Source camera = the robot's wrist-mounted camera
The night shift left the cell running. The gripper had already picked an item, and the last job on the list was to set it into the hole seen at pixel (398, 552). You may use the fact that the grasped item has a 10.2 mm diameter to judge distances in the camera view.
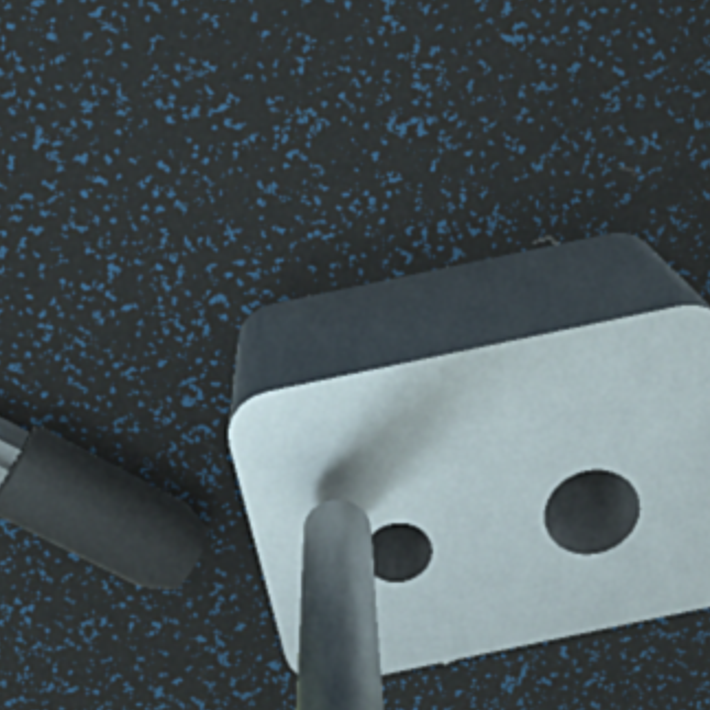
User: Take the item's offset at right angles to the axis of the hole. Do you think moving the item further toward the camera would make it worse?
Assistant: Yes

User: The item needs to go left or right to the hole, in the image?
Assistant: Right

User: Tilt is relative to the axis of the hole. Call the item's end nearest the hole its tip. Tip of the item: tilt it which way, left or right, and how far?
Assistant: 2° to the left

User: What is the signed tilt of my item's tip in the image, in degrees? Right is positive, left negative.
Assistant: 2°
